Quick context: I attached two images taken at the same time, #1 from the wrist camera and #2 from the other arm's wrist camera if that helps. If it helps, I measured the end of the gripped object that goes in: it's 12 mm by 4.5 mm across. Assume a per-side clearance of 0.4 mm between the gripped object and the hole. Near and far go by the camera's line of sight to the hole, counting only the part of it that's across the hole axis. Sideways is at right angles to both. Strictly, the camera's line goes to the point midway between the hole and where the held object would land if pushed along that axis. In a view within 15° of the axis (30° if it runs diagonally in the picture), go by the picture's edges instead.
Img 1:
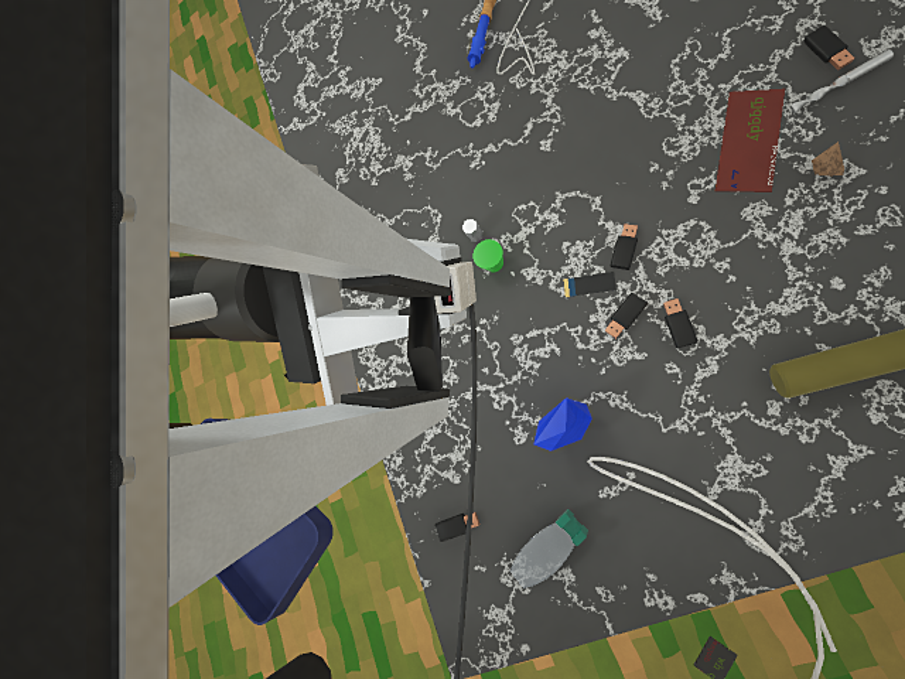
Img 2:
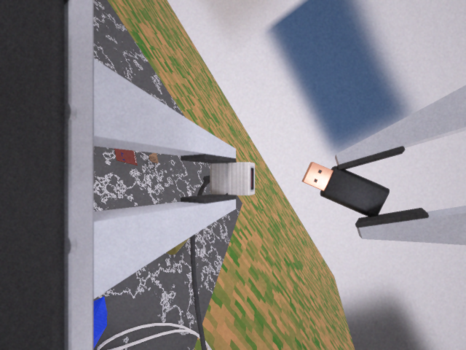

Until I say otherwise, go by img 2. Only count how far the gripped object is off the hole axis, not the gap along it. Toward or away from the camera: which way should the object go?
Toward the camera
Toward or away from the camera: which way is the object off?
Away from the camera
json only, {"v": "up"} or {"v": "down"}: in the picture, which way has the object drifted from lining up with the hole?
{"v": "up"}
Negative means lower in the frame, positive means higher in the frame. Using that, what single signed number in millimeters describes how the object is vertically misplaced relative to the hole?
+3.8 mm
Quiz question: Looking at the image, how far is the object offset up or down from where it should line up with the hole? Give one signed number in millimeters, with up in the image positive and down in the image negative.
+3.8 mm
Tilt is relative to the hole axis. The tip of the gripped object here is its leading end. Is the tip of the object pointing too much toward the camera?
Yes
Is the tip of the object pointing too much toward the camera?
Yes
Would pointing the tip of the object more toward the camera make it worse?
Yes
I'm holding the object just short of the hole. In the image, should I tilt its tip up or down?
Down
